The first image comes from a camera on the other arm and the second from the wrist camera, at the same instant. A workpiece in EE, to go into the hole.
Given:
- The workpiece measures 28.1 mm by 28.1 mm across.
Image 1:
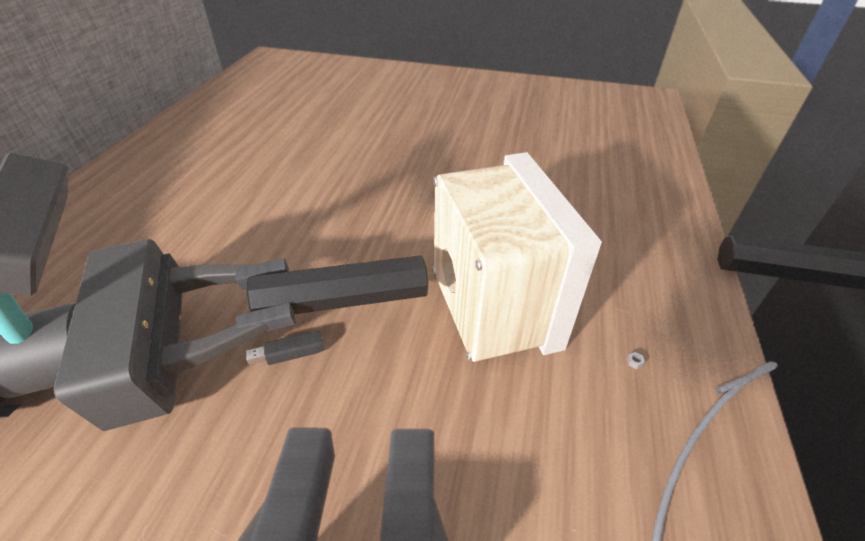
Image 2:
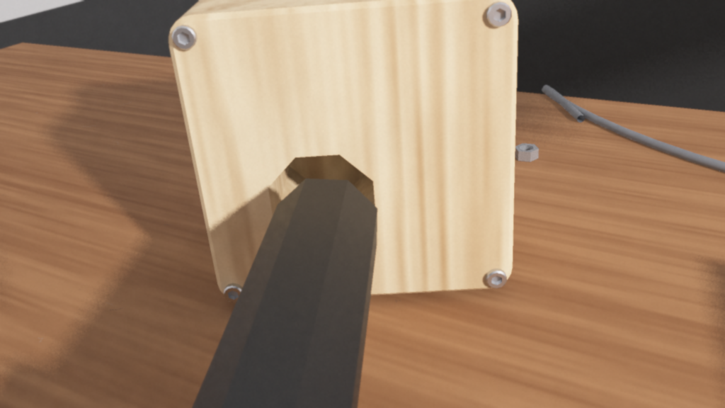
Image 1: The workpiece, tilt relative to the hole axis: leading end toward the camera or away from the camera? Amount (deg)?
Toward, 1 degree
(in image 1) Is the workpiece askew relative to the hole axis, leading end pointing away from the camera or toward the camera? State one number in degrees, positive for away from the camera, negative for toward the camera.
-1
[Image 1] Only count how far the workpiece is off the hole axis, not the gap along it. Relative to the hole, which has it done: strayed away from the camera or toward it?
toward
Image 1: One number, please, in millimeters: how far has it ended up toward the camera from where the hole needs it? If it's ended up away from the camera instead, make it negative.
+4.6 mm
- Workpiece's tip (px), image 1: (424, 275)
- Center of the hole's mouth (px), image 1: (448, 271)
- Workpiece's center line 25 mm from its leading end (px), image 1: (388, 280)
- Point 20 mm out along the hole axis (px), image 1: (421, 276)
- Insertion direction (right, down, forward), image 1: [0.96, -0.18, 0.20]
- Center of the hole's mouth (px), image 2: (322, 203)
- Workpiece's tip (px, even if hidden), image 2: (328, 222)
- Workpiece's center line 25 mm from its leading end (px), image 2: (316, 268)
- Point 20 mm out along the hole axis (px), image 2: (318, 235)
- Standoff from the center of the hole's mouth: 18.8 mm
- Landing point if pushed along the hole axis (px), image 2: (331, 193)
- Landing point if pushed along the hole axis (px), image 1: (450, 270)
